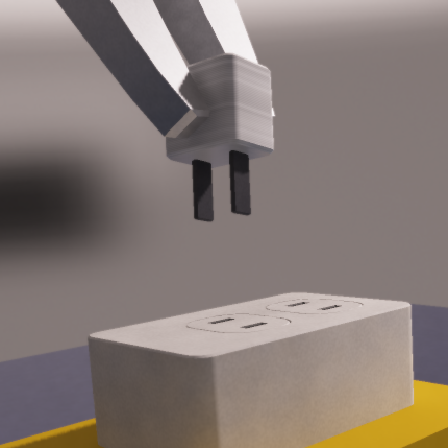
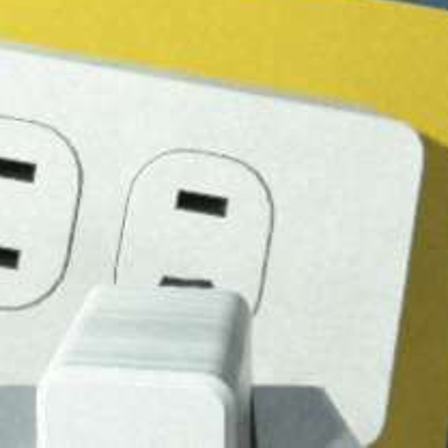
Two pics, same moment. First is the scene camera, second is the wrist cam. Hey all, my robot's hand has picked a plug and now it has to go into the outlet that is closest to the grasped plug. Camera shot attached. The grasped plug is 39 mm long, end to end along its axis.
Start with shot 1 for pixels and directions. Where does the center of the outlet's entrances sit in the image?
(237,322)
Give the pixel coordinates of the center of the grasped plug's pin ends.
(222,217)
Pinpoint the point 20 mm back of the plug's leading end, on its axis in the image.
(219,142)
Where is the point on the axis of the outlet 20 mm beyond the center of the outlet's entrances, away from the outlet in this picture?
(232,246)
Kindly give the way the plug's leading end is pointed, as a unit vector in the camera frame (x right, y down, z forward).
[0.04, 1.00, -0.05]
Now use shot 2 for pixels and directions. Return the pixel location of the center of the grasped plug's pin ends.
(187,334)
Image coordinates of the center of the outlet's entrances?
(194,246)
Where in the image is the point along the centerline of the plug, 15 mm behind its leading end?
(170,388)
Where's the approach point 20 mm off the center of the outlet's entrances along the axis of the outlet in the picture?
(204,279)
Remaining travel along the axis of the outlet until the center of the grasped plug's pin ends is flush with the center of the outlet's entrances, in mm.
27.3 mm
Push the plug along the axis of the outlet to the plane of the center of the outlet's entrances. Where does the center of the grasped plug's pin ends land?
(176,280)
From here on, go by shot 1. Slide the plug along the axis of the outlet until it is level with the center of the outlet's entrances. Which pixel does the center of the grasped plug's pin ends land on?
(229,320)
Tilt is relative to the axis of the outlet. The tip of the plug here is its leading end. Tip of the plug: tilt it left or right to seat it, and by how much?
Right by 1.6°
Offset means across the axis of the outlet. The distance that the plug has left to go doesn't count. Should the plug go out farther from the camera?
No
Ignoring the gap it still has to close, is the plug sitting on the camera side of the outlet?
No
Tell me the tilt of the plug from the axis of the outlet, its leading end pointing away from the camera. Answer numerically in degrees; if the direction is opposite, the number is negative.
-12.6
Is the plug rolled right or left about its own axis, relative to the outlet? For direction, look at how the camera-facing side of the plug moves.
right
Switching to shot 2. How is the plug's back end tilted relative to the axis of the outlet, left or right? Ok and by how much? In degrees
10.8° left
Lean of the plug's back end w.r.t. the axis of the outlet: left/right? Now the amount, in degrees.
10.8° left
